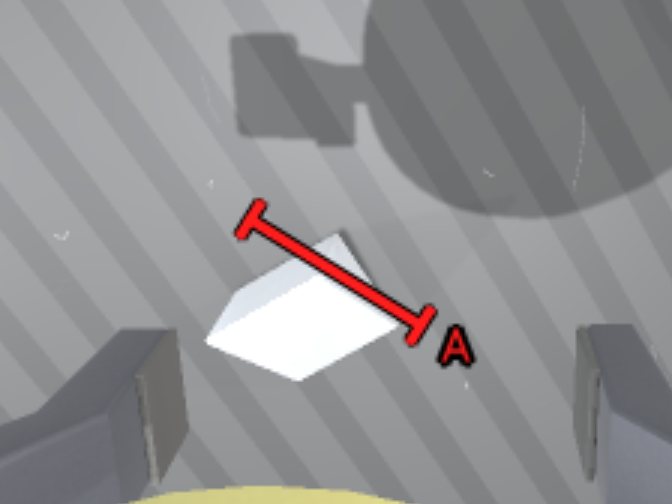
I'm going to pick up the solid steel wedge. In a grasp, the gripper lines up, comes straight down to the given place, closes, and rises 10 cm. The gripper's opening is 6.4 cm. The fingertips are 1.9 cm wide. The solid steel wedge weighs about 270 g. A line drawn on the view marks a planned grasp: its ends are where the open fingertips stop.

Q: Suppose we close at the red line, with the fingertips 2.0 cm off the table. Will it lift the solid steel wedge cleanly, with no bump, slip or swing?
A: No
